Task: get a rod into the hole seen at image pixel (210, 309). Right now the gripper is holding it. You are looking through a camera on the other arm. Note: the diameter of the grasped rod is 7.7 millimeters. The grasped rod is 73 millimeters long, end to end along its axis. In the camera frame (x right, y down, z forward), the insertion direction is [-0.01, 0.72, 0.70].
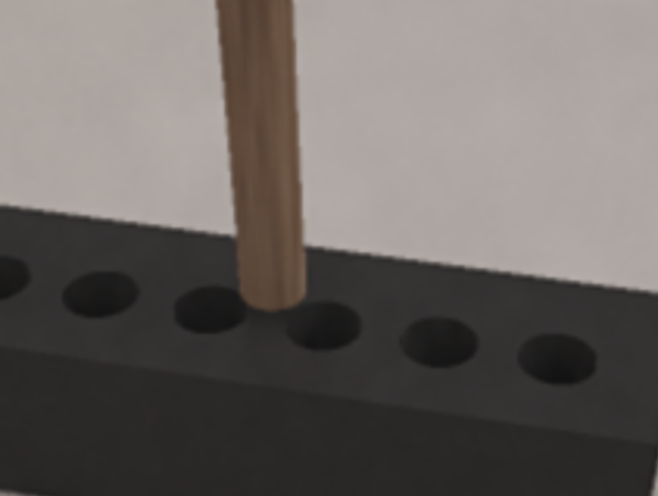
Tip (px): (273, 295)
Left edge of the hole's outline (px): (171, 312)
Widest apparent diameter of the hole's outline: 78 px
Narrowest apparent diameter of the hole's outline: 48 px
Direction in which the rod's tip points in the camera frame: [-0.01, 0.72, 0.70]
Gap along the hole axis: 1 mm
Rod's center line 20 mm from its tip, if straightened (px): (264, 145)
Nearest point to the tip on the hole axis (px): (209, 300)
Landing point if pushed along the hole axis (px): (274, 304)
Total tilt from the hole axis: 0 degrees
